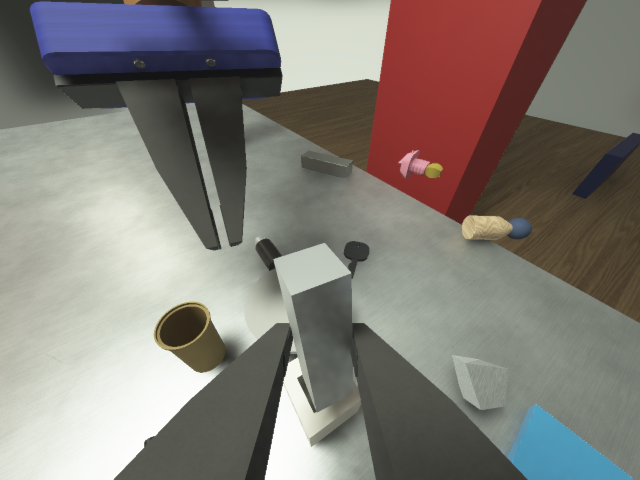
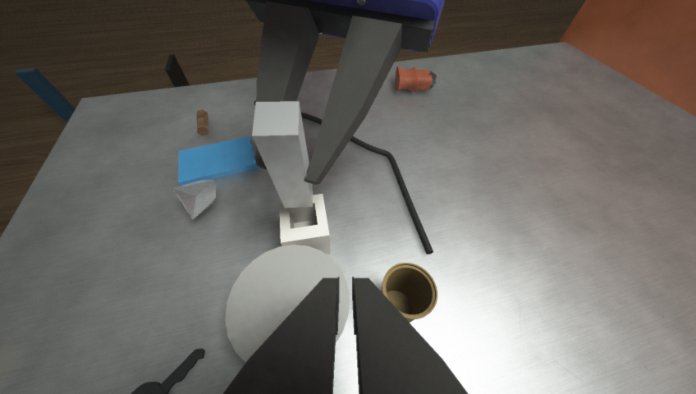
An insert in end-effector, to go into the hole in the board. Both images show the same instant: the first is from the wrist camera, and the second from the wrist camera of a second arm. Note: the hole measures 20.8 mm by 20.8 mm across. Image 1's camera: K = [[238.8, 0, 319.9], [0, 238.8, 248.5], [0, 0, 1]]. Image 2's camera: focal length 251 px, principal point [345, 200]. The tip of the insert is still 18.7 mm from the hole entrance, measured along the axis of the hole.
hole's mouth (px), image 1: [320, 384]
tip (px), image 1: [326, 383]
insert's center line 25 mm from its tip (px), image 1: [322, 356]
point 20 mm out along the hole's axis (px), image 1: [320, 372]
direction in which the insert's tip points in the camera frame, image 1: [0.09, 0.82, 0.57]
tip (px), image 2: [298, 194]
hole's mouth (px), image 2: [302, 215]
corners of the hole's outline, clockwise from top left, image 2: [288, 206], [314, 202], [317, 224], [290, 228]
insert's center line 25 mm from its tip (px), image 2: [293, 177]
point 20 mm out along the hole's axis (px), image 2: [299, 200]
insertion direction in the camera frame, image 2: [-0.02, 0.58, 0.81]
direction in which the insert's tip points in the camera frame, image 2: [-0.04, 0.42, 0.91]
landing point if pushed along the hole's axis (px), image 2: [302, 209]
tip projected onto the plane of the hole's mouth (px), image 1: [326, 394]

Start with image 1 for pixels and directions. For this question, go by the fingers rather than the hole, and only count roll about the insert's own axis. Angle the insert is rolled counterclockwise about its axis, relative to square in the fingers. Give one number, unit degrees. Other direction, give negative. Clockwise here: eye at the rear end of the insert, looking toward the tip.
24

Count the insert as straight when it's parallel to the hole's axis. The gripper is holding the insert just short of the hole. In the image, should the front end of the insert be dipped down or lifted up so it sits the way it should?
up

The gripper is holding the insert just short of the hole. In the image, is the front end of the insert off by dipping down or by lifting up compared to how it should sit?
down

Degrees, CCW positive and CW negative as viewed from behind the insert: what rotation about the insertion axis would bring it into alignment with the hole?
7°

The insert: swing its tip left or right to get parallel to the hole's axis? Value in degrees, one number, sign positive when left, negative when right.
5

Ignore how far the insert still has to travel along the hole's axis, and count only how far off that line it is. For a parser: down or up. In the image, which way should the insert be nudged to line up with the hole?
up

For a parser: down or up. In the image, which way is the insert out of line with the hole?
down

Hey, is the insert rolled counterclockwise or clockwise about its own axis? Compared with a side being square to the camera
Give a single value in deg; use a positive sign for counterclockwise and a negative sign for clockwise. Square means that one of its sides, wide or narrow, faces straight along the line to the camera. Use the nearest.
17
